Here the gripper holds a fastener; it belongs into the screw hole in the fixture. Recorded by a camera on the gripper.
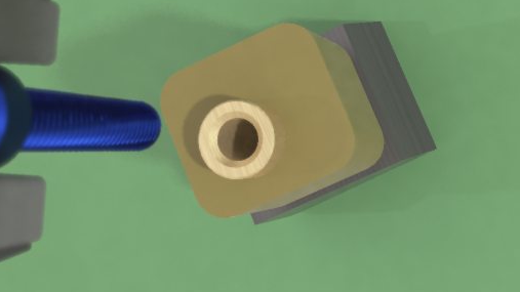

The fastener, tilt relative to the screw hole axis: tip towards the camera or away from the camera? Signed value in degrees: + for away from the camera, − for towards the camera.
0

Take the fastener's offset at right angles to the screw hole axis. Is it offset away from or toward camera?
Toward

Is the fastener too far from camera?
No

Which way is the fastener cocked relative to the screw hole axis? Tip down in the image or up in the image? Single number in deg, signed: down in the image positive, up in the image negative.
0

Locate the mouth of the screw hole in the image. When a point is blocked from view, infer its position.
x=235, y=139

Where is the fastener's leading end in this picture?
x=138, y=126

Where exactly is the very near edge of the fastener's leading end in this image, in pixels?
x=161, y=127

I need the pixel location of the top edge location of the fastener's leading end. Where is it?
x=140, y=101

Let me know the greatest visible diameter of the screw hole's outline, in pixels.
44

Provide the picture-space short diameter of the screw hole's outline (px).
41

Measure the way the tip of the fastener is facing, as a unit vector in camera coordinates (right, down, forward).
[0.20, 0.07, 0.98]

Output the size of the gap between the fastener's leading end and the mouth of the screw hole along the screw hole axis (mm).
57.1

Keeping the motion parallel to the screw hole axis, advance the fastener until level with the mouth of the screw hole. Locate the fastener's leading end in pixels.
x=251, y=132

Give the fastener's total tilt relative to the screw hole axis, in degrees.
0
